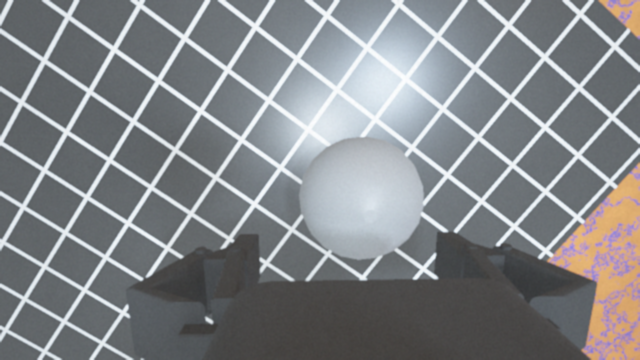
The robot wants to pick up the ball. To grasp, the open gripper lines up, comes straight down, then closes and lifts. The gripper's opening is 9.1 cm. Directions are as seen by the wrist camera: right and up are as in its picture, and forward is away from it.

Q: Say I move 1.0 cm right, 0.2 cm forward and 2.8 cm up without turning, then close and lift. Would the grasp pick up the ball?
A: No

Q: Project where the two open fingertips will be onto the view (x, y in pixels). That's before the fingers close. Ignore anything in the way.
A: (280, 200) and (453, 198)

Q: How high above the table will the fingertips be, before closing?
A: 6.0 cm
